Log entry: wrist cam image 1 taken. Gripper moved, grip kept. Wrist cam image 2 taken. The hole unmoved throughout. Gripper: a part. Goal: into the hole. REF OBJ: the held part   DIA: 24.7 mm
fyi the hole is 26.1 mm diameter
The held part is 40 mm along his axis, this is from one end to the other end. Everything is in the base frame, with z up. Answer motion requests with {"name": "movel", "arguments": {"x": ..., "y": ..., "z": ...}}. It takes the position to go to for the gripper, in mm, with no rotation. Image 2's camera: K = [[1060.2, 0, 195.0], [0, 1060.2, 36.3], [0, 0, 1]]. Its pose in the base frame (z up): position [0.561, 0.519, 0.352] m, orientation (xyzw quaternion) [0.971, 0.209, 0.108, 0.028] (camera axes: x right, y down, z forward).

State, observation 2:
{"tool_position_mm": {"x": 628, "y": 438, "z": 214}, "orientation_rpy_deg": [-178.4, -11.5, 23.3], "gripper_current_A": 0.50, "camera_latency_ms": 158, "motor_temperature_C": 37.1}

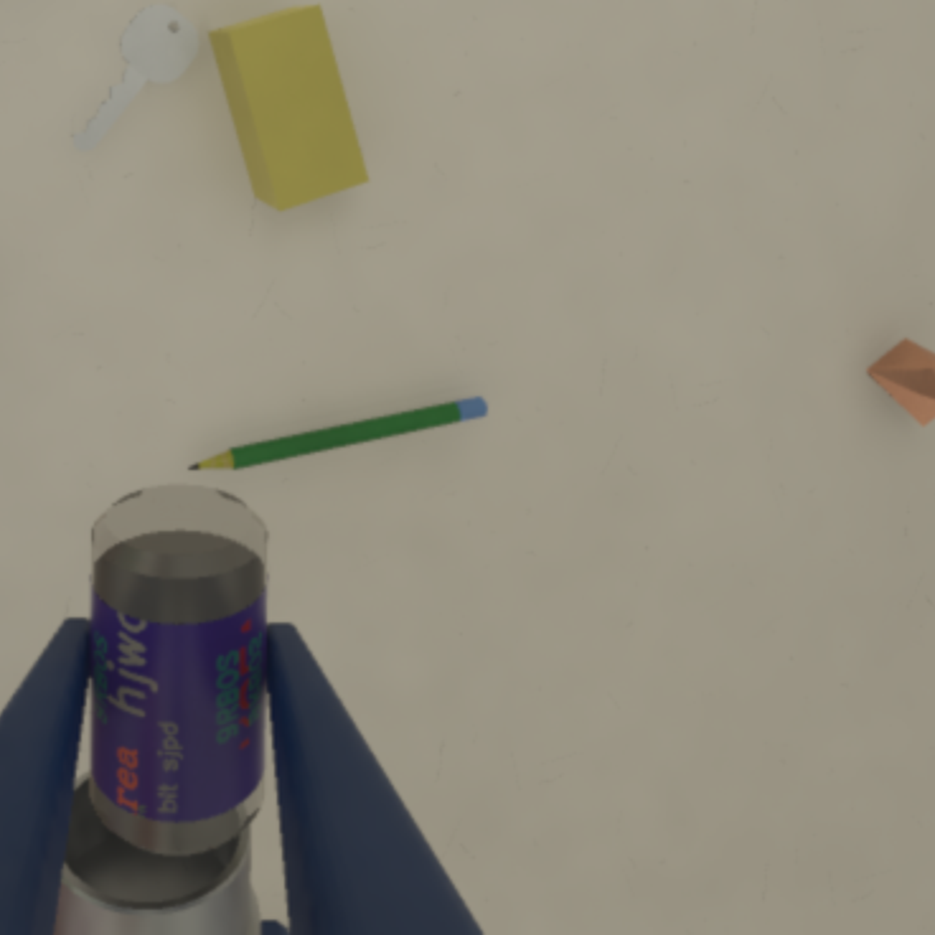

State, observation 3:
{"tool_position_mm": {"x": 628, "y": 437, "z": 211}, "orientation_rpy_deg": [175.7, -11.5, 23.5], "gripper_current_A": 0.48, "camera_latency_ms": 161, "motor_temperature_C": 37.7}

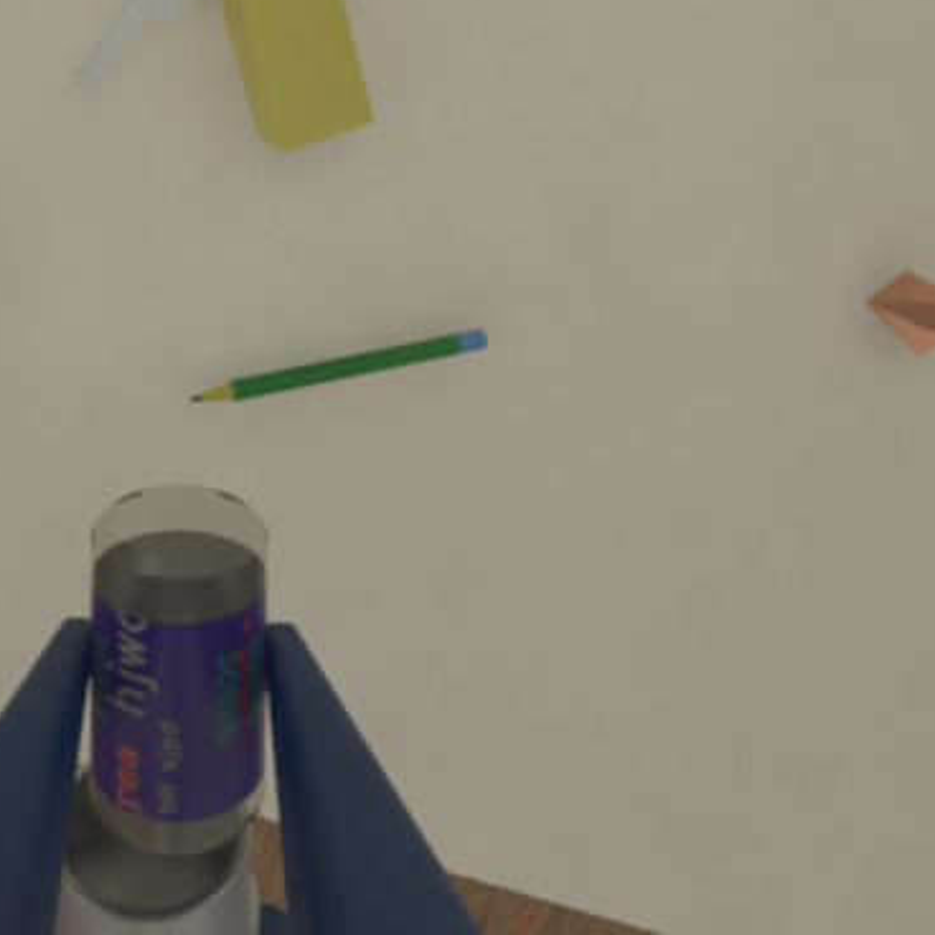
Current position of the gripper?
{"x": 628, "y": 437, "z": 211}
